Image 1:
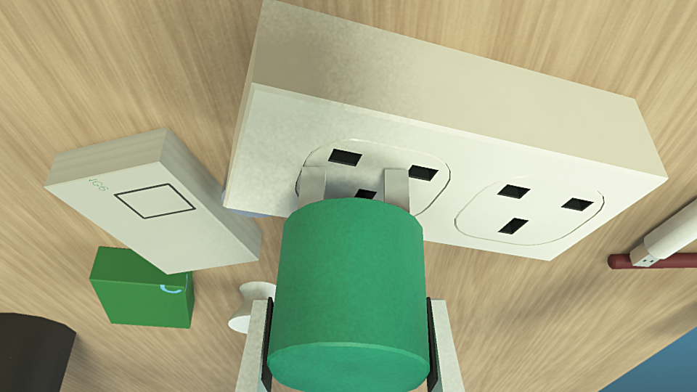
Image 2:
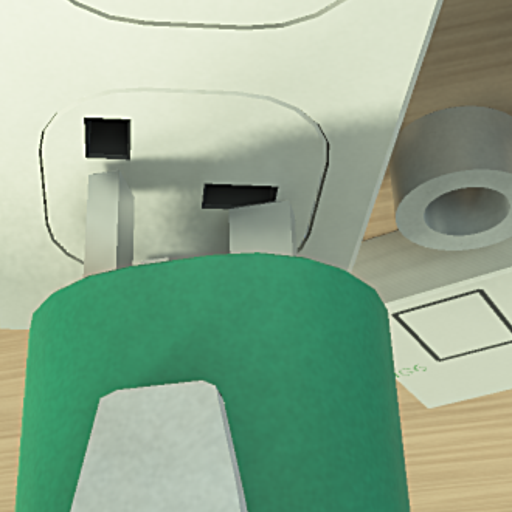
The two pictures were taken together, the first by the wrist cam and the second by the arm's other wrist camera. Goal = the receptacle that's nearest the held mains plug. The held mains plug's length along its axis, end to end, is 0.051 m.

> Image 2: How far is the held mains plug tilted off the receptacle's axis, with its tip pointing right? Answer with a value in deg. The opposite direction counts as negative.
-1
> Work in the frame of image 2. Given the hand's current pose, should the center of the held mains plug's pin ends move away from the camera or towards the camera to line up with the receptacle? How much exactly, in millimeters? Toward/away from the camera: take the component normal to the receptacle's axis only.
4.1 mm towards
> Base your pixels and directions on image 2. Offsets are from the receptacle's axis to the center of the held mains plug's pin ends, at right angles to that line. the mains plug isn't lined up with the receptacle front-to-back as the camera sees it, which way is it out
back, away from the camera
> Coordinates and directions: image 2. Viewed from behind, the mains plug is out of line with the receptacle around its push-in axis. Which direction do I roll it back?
Clockwise
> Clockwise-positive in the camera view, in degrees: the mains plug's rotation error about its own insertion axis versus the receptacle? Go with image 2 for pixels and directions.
-18°
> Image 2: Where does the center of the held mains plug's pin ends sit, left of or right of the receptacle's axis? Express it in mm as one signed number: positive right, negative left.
3.2
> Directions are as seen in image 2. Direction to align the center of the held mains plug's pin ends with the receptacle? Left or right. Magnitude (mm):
3.2 mm left
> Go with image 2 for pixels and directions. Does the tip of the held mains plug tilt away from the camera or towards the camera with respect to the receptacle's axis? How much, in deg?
2° towards
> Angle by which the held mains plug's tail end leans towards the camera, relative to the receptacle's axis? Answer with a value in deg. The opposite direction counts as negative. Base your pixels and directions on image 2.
-2
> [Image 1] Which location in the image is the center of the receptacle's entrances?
(371, 185)
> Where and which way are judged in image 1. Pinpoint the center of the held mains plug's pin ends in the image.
(354, 191)
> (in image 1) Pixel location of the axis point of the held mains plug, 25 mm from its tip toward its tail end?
(351, 270)
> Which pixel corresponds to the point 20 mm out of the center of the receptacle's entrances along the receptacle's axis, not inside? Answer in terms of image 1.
(373, 247)
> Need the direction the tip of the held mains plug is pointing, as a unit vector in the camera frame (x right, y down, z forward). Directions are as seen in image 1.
[0.04, -0.84, 0.55]
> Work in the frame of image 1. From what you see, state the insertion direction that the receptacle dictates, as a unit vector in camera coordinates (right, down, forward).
[0.00, -0.84, 0.55]
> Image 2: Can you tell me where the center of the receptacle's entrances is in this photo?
(181, 195)
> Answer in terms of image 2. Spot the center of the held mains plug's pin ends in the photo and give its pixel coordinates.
(206, 217)
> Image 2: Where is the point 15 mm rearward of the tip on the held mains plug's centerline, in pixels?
(208, 318)
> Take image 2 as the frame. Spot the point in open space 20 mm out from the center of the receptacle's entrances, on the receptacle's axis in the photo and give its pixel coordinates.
(180, 330)
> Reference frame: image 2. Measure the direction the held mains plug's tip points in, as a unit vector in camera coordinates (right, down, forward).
[-0.01, -0.86, 0.52]
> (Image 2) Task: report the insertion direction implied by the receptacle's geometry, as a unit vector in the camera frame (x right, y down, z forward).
[0.00, -0.84, 0.55]
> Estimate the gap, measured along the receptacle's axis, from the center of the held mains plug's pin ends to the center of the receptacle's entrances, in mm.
0.7
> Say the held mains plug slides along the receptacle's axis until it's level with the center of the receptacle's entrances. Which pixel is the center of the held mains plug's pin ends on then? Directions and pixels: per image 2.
(206, 213)
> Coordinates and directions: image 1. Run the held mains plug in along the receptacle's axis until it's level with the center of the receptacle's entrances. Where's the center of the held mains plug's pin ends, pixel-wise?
(354, 189)
